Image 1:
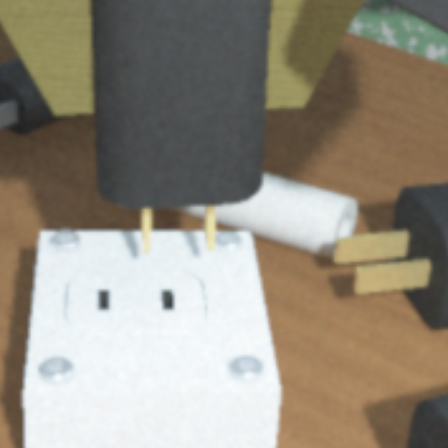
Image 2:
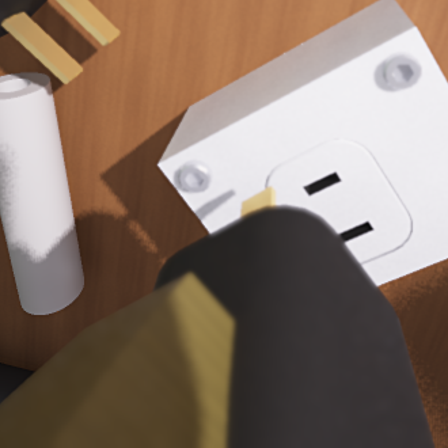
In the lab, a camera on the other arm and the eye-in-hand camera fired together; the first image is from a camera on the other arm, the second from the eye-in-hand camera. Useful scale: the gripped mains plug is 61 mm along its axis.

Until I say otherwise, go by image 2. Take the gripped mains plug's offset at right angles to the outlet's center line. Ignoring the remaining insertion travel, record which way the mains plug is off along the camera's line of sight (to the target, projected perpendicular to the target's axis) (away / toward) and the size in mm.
Toward, 3.3 mm
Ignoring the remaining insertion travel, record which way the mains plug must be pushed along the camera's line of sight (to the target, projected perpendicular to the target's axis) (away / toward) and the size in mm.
Away, 3.3 mm
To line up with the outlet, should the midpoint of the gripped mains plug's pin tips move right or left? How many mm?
right, 11.0 mm
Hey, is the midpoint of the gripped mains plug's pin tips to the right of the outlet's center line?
no
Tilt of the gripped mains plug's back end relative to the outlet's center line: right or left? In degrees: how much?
right, 4°
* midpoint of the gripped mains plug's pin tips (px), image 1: [177, 244]
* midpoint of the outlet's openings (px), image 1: [135, 299]
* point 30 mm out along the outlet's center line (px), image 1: [138, 168]
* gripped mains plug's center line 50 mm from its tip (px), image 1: [178, 19]
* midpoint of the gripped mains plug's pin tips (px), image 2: [278, 220]
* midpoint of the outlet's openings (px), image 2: [338, 208]
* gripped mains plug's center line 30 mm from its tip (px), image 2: [279, 397]
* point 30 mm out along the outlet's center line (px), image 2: [352, 356]
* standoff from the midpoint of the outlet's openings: 8.1 mm
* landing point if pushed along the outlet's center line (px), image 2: [281, 192]
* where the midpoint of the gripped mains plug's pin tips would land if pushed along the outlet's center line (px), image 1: [176, 277]
